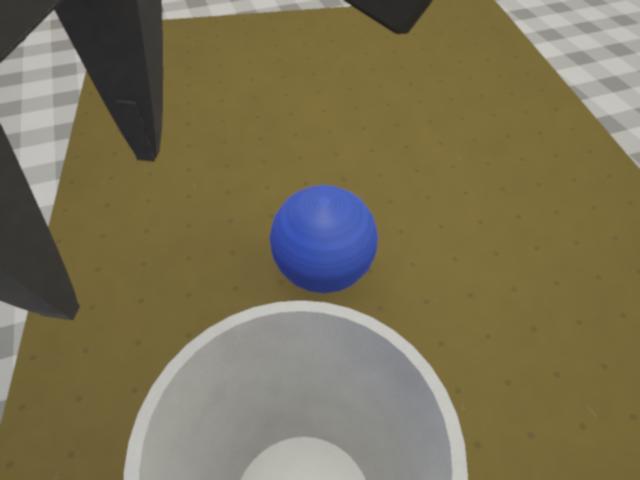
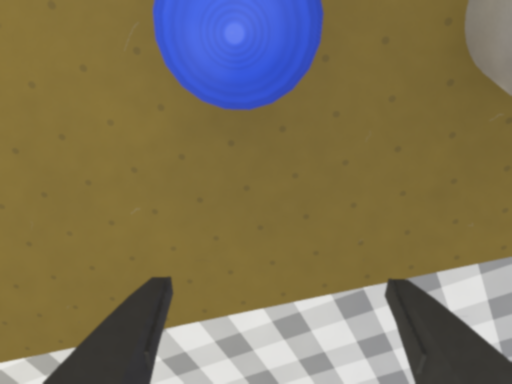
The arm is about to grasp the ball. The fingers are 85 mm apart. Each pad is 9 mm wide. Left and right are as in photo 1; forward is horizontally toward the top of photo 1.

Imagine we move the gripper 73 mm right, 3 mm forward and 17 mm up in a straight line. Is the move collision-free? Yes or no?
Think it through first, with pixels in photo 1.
Path of the gripper's tip: [112, 224] to [274, 192]
Height above the table: 39 mm to 56 mm
Nothing is in the way.
Answer: Yes
